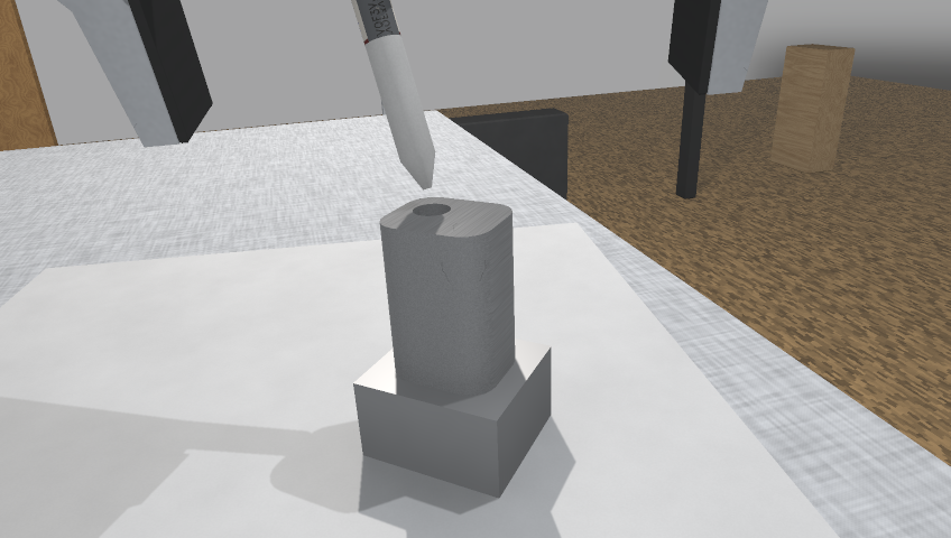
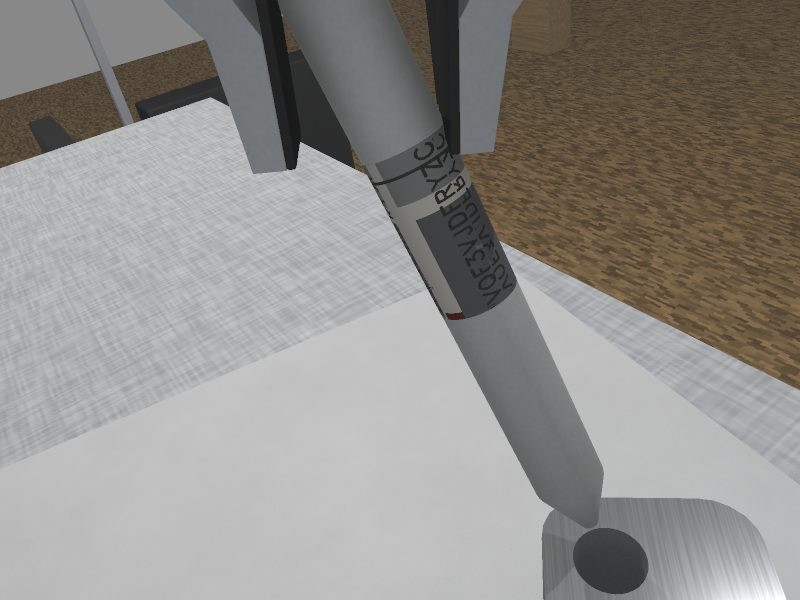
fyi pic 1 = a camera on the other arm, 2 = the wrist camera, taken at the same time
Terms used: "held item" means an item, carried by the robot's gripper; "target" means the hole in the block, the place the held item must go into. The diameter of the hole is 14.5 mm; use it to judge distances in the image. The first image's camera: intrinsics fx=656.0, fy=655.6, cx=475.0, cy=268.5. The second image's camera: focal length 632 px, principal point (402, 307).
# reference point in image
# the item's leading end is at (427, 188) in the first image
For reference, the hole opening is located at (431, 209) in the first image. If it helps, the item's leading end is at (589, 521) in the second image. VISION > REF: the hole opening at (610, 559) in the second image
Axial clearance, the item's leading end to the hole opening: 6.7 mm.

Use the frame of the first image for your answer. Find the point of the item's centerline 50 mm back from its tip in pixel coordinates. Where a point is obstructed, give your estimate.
(388, 57)
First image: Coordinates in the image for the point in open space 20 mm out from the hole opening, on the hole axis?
(428, 157)
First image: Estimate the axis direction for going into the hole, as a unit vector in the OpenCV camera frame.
[0.04, 0.91, 0.40]
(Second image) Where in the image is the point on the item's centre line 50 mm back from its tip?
(492, 324)
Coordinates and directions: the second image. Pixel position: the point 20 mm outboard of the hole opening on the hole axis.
(615, 498)
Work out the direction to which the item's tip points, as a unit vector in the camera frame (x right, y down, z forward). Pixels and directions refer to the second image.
[0.45, 0.81, 0.39]
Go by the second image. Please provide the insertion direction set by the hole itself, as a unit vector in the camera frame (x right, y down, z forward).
[0.14, 0.79, 0.59]
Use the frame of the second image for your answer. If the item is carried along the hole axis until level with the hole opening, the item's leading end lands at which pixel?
(588, 540)
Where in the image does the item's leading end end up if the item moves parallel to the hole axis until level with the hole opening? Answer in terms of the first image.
(428, 205)
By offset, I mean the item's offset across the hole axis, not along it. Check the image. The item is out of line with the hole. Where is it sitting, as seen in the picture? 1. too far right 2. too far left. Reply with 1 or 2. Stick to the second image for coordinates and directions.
2
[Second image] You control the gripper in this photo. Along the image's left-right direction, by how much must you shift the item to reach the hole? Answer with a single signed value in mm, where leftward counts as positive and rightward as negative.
-4 mm
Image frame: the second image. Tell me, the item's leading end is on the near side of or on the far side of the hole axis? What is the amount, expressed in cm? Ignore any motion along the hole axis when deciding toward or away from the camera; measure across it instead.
far side, 0.3 cm
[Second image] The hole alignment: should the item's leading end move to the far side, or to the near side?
near side
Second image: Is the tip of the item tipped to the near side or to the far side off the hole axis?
near side
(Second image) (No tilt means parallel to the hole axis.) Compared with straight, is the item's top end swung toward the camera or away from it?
The top end is swung away from the camera.
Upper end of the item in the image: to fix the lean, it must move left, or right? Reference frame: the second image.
right
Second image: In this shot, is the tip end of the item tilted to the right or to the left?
It's tilted to the right.
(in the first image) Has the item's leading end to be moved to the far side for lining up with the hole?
no
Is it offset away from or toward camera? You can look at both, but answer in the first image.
Away
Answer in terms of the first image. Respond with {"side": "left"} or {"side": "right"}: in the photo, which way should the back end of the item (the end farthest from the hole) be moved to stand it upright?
{"side": "right"}
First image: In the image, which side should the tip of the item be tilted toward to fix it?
Left
